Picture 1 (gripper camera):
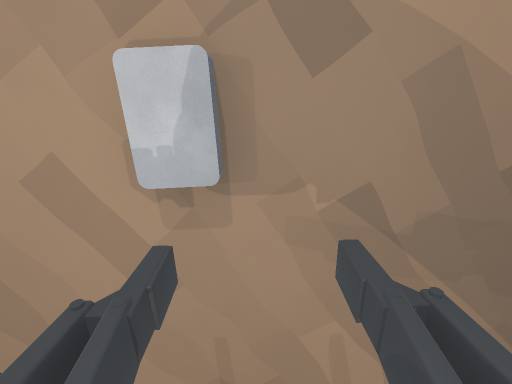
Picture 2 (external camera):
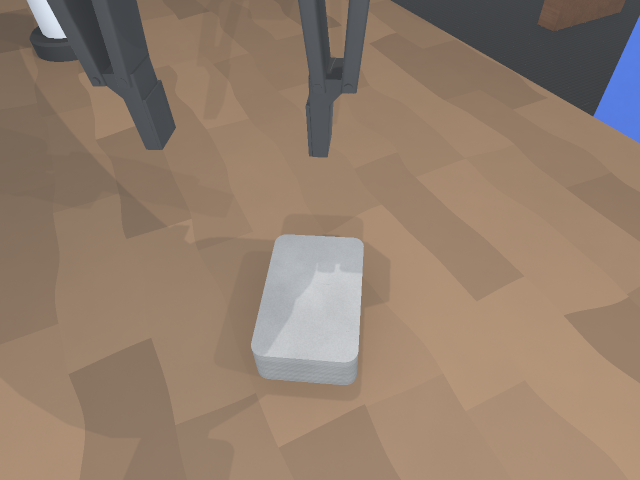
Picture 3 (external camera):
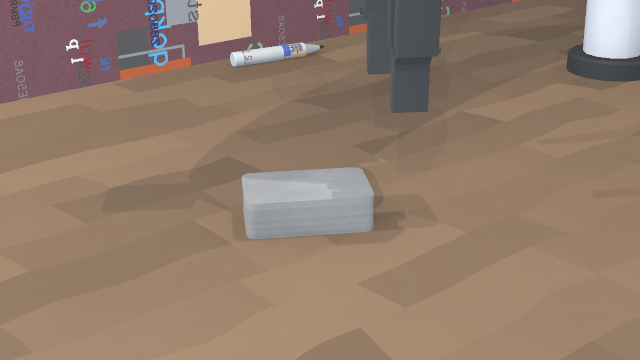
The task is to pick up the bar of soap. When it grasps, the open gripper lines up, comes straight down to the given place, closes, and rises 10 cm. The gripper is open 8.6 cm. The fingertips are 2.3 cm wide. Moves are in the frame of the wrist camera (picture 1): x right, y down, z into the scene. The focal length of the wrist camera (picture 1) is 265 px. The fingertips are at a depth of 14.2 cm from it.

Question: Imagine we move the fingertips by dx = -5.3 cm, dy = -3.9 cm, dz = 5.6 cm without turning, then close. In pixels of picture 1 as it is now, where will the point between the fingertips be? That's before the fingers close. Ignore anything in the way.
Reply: [184, 189]

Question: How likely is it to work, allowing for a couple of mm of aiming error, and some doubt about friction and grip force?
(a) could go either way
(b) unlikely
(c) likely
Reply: a

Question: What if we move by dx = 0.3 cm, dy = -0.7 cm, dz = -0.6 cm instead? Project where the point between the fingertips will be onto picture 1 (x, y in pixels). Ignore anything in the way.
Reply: [261, 250]

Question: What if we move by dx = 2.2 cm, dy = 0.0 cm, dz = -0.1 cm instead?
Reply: [297, 262]
